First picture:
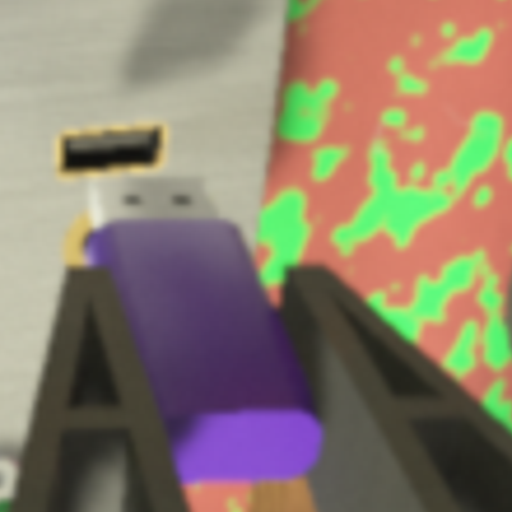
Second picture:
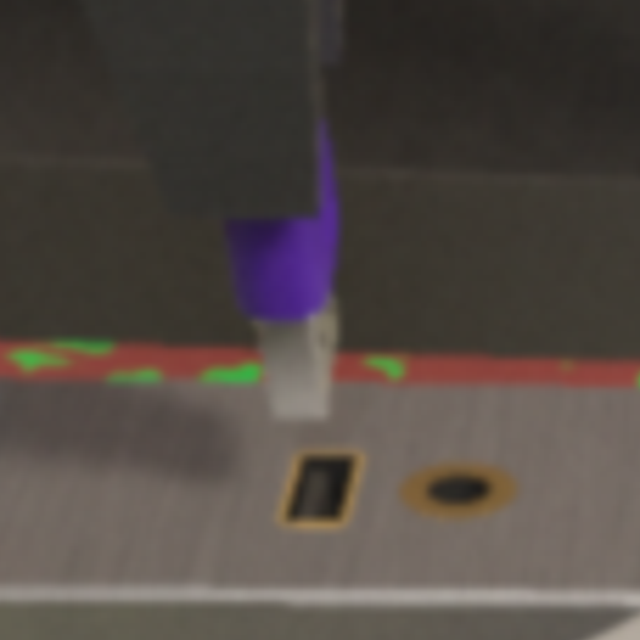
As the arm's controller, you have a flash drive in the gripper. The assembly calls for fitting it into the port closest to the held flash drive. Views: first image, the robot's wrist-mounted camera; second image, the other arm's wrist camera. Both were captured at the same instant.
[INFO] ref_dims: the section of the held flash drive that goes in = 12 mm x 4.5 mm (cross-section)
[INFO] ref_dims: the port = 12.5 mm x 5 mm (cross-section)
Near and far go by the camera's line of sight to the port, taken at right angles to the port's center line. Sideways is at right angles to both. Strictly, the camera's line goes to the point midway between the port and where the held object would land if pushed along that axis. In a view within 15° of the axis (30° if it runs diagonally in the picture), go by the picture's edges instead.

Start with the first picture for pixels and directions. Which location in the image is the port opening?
[111, 150]
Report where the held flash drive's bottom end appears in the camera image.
[146, 194]
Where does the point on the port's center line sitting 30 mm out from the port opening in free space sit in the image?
[227, 277]
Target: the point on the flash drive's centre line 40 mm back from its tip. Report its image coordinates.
[219, 408]
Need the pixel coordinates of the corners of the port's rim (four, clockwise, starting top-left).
[61, 135], [163, 125], [160, 165], [58, 176]
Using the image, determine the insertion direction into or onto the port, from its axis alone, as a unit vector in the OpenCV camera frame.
[-0.29, -0.52, 0.80]
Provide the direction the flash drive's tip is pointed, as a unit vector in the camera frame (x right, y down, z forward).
[-0.04, -0.54, 0.84]
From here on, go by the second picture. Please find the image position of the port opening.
[321, 488]
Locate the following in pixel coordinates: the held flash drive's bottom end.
[305, 372]
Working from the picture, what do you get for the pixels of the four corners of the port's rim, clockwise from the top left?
[301, 454], [359, 455], [341, 524], [282, 523]
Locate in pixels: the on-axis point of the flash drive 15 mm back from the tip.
[284, 235]
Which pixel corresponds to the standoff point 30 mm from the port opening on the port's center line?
[287, 170]
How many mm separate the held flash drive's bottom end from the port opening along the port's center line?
11.7 mm
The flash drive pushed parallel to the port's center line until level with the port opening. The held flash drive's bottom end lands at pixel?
[318, 492]
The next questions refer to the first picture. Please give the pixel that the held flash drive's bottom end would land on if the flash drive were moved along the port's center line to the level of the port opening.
[105, 149]
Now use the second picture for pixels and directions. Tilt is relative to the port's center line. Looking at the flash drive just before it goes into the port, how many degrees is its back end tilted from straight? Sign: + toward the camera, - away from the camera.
+14°
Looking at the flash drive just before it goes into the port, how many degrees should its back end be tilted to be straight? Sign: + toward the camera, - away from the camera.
-14°
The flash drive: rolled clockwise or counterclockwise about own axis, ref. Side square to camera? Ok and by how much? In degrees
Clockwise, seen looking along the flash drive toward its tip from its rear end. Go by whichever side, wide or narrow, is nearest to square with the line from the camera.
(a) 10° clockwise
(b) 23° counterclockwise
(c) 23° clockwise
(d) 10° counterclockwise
a
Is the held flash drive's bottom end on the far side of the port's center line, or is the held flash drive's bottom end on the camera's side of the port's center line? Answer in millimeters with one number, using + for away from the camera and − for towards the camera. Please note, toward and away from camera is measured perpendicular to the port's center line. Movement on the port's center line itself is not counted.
-0.7
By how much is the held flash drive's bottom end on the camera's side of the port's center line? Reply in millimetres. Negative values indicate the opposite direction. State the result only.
0.7
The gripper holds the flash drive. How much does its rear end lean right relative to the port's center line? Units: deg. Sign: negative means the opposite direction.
-2
